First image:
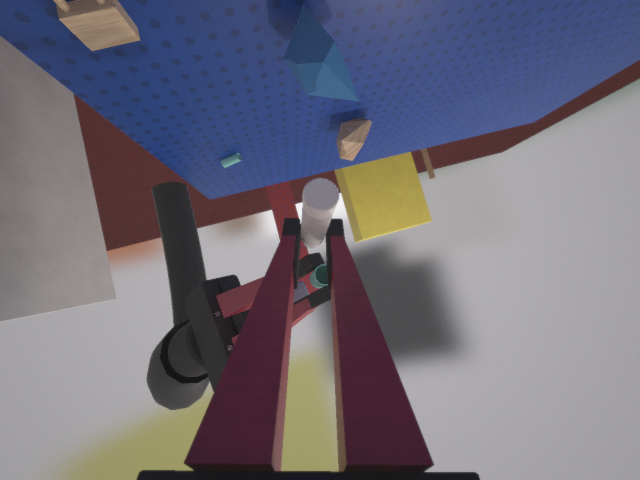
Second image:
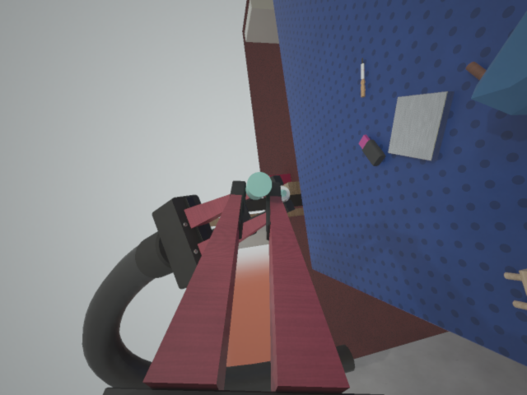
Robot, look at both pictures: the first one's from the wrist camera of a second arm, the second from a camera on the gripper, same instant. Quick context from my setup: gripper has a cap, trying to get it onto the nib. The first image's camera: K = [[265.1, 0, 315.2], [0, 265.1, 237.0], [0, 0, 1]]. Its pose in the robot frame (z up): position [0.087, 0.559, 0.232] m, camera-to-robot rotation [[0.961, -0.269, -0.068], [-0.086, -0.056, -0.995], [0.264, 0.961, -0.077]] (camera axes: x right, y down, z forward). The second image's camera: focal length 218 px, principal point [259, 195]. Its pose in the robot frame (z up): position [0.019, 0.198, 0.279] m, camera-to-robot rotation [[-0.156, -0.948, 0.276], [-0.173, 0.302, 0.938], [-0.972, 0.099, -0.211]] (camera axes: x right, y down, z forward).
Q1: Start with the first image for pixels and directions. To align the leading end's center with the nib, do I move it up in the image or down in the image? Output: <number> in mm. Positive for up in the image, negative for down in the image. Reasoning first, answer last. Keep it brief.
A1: Leading end at [324, 274], nib at [310, 243]
Gap along the axis ≈ 6.1 mm
Pushed straight on, it lands at [325, 273]
Its miss has a component of 29.4 px down in the image
Scale that way ≈ 1.36 px/mm
Offset = 29.4 / 1.36 = 21.6 mm
Answer: 21.6

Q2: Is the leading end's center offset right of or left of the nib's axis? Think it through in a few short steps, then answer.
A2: Leading end at [324, 274], nib at [310, 243]
Gap along the axis ≈ 6.1 mm
Pushed straight on, it lands at [325, 273]
Its miss has a component of 15.0 px right
Scale that way ≈ 1.38 px/mm
Offset = 15.0 / 1.38 = 10.9 mm
Answer: Right
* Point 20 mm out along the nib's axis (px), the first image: [309, 250]
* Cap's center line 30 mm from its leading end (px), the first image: [320, 278]
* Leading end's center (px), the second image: [255, 189]
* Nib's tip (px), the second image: [284, 192]
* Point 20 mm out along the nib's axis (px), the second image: [287, 190]
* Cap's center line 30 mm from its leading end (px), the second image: [258, 186]
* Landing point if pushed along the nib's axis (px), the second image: [255, 190]
